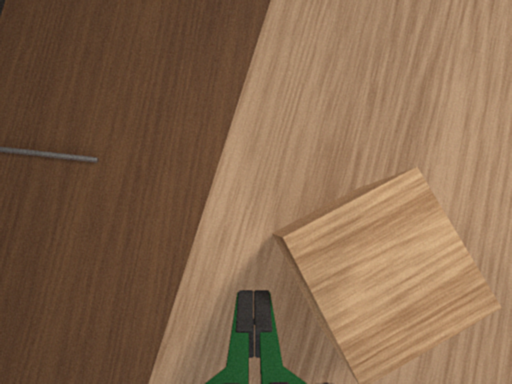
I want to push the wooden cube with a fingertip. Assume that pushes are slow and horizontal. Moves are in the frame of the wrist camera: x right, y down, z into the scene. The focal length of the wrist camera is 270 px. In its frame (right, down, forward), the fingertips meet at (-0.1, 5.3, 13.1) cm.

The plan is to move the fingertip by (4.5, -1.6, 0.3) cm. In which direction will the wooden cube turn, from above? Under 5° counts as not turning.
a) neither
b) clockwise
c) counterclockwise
a
